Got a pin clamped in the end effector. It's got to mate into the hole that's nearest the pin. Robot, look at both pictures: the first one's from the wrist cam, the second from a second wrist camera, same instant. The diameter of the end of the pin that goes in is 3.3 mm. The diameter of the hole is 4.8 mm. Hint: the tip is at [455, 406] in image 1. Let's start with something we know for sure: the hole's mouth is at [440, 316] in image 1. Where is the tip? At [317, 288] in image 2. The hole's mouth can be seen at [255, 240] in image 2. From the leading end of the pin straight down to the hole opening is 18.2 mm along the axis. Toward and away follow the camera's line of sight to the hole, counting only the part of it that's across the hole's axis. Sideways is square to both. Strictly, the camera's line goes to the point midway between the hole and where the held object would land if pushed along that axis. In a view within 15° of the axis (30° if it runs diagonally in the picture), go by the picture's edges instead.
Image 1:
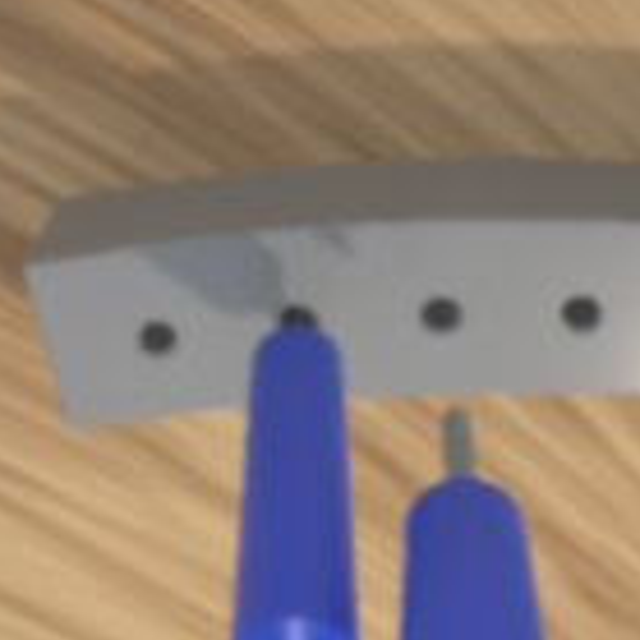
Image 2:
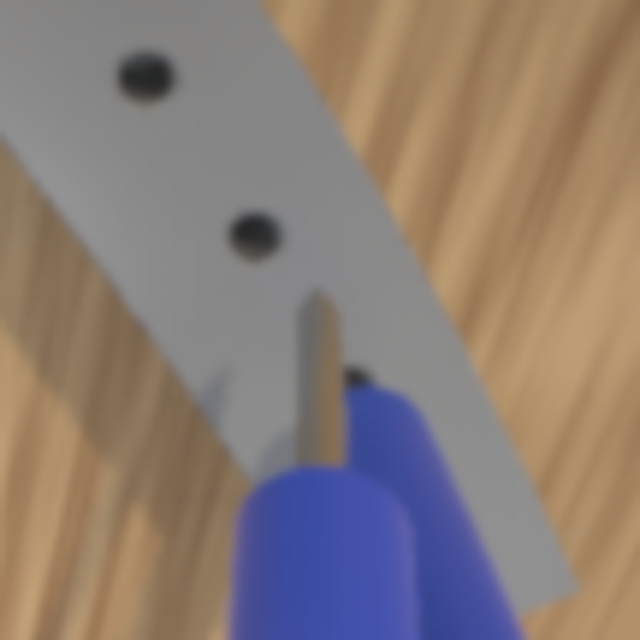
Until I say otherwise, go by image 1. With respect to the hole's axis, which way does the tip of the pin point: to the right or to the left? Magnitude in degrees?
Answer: 2° right
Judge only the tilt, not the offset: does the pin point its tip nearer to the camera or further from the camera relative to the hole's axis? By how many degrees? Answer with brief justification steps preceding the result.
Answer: If it were straight, the pin would be seen about 30° from end-on
It's seen about 19° from end-on
Its rear end leans 30 - 19 = 11° nearer to the camera, so its tip points further from the camera
So: 11° further
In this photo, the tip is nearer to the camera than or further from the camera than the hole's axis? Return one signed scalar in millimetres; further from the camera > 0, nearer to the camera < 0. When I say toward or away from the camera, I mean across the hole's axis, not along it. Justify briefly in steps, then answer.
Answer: Image 1: tip at [455, 406], hole at [440, 316]
Image 2: tip at [317, 288], hole at [255, 240]
Let g be the gap along the axis, d the offset away from image 1's camera, and s the offset to the right in image 1
s ≈ -0.9 mm
In image 1 it looks 10.6 mm out along the axis: 0.43 g + 0.9 d + 0.01 s = 10.6
In image 2 it looks 5.2 mm out along the axis: 0.3 g - 0.35 d - 0.89 s = 5.2
Solving: g = 18.2 mm, d = 3.1 mm
So: 3.1
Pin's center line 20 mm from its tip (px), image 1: [460, 473]
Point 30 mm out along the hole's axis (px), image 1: [470, 436]
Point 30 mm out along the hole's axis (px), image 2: [299, 354]
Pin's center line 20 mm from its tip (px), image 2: [321, 420]
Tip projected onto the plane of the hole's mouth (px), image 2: [288, 227]
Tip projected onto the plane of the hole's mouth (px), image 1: [438, 337]
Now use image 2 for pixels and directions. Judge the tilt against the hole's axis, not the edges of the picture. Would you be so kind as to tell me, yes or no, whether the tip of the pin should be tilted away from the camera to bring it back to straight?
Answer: Yes
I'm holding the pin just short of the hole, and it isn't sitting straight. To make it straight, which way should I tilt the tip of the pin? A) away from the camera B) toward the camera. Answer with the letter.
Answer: A
